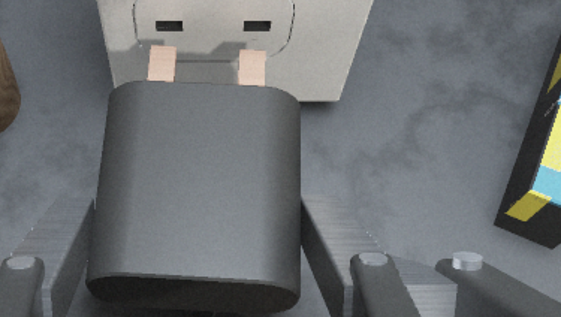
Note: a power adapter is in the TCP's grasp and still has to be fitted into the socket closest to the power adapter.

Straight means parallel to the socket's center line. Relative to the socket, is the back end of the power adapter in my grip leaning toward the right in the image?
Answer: No
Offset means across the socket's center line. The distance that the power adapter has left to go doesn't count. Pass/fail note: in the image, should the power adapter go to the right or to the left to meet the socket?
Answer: To the right
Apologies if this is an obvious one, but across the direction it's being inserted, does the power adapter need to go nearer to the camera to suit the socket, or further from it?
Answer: nearer
